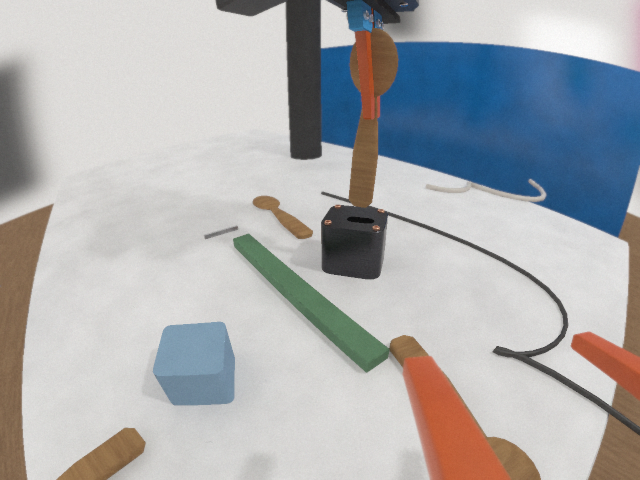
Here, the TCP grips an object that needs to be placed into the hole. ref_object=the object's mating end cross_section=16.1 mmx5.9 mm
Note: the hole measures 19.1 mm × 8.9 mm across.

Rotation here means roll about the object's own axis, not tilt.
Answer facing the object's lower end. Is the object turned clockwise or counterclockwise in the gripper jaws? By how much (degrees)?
11° clockwise
